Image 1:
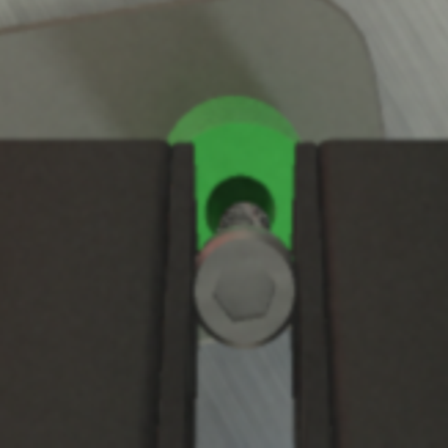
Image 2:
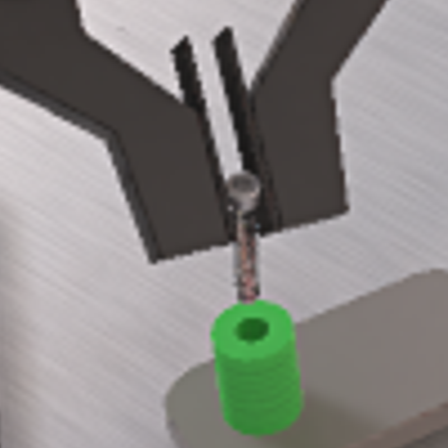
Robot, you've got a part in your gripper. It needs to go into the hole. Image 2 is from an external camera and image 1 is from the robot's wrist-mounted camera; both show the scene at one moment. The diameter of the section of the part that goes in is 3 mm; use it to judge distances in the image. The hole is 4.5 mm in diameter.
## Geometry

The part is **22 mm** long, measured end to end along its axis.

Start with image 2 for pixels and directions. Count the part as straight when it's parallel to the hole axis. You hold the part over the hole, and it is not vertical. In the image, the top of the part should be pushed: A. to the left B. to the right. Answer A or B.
A
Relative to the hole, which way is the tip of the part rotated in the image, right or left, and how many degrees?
Left, 3 degrees
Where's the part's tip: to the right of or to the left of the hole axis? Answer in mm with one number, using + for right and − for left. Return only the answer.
0
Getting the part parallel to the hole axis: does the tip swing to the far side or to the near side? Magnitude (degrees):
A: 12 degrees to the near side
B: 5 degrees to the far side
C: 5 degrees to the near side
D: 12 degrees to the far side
C
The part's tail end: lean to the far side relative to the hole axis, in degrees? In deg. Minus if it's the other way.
-5
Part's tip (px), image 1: (244, 229)
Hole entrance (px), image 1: (240, 211)
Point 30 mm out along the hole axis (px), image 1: (266, 366)
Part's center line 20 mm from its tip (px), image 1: (244, 282)
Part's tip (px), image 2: (248, 296)
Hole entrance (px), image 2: (252, 329)
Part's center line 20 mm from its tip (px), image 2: (243, 195)
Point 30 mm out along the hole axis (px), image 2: (230, 165)
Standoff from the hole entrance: 7 mm
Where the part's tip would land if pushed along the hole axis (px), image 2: (252, 331)
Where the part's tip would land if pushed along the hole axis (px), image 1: (240, 205)
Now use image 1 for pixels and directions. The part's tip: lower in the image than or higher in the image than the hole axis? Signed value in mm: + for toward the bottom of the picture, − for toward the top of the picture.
0
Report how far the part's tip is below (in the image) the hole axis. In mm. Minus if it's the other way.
0
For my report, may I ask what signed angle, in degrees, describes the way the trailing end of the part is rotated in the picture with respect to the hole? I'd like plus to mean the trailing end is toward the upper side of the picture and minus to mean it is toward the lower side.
+6°
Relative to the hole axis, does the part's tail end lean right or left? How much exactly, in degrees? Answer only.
Left, 2 degrees
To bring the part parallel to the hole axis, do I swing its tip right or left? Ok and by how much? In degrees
Left, 2 degrees
